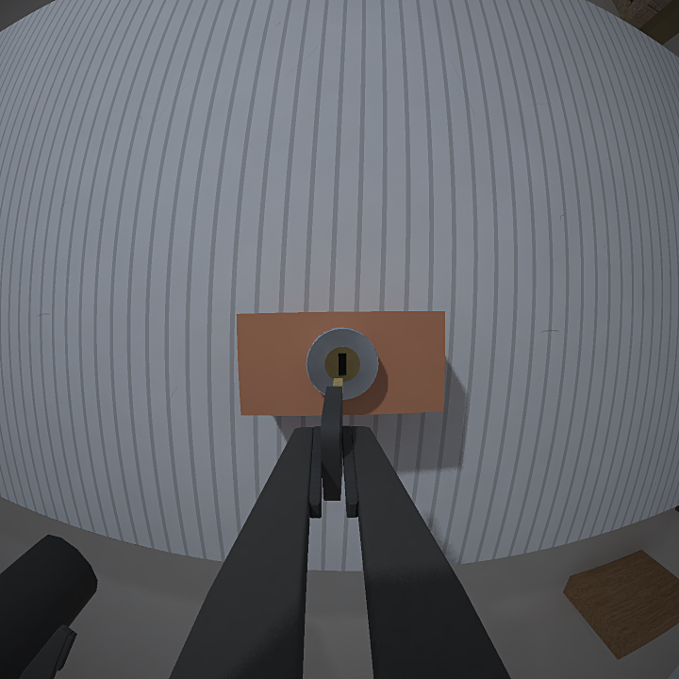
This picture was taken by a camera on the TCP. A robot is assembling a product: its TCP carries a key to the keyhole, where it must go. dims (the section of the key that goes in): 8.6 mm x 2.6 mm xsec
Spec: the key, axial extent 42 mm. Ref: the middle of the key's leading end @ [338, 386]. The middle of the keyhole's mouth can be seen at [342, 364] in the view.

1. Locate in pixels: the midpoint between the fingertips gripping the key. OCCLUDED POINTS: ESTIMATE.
[332, 432]
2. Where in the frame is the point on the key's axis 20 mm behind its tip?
[335, 419]
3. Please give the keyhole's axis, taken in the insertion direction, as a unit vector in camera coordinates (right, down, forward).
[-0.02, -0.08, 1.00]
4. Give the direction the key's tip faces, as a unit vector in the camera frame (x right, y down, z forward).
[0.04, -0.31, 0.95]
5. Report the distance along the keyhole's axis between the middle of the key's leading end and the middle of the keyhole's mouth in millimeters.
Unclear when looking along the axis: about 32 to 48 mm. A look from the side would help.
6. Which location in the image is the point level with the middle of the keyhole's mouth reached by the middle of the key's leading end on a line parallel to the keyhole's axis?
[336, 368]
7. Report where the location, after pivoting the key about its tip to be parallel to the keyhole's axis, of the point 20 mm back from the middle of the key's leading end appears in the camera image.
[340, 402]
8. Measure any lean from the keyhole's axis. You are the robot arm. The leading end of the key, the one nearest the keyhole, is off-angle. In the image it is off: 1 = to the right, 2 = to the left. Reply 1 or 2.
1
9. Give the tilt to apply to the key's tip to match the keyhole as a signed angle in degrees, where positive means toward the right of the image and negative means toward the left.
-4°
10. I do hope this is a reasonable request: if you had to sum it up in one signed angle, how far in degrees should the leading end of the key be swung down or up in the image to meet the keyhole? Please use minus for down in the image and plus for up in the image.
-13°
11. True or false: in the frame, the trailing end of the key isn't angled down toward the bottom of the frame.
False
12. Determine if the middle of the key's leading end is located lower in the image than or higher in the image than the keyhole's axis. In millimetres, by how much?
1.9 mm lower
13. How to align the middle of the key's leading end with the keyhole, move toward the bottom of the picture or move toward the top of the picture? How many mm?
1.9 mm up
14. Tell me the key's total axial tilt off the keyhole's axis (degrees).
14
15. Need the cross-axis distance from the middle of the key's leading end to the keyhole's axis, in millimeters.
3.0
